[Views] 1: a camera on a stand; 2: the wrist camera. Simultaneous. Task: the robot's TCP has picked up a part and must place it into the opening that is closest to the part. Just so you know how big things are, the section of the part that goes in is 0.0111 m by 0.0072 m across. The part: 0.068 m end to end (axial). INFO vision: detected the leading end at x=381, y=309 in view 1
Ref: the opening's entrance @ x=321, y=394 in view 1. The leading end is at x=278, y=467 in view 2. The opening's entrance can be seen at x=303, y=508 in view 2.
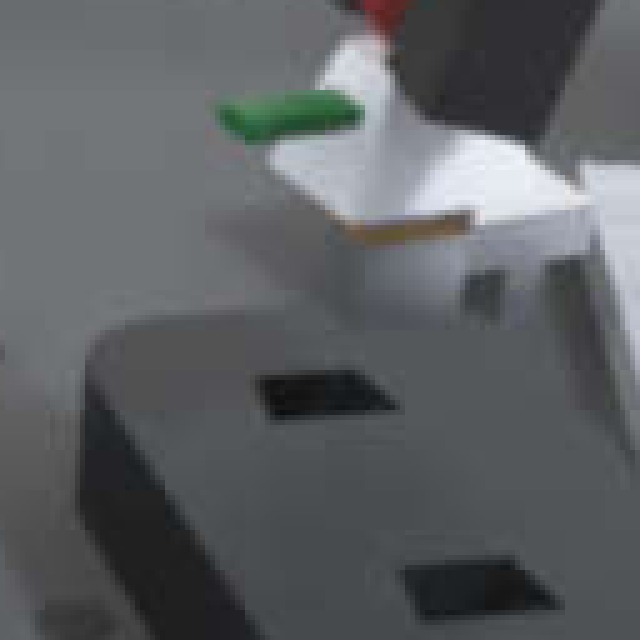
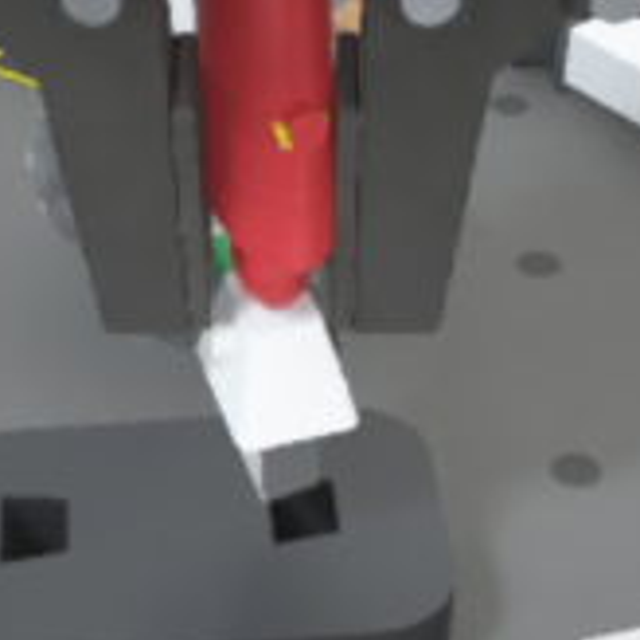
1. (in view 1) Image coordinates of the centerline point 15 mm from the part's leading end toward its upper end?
x=406, y=152
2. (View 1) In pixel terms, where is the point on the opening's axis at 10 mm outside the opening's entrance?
x=332, y=293
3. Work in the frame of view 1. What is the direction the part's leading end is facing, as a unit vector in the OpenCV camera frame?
[-0.09, 0.88, 0.46]
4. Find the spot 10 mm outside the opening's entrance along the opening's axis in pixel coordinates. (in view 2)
x=302, y=445
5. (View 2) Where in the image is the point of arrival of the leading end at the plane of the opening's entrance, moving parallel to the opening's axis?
x=280, y=528
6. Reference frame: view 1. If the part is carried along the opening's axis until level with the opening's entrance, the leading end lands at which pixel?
x=369, y=407
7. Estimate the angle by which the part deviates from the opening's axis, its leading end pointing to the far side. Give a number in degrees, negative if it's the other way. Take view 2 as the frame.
+2.1
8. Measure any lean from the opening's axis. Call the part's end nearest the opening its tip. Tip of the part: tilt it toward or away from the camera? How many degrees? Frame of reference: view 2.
Toward, 2.1°
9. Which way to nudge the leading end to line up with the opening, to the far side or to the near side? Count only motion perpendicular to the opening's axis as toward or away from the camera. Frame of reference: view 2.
Far side
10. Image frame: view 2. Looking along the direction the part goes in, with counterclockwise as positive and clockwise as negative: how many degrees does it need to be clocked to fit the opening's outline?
-11.9°
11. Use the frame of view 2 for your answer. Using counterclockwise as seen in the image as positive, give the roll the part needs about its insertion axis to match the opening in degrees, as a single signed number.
-11.9
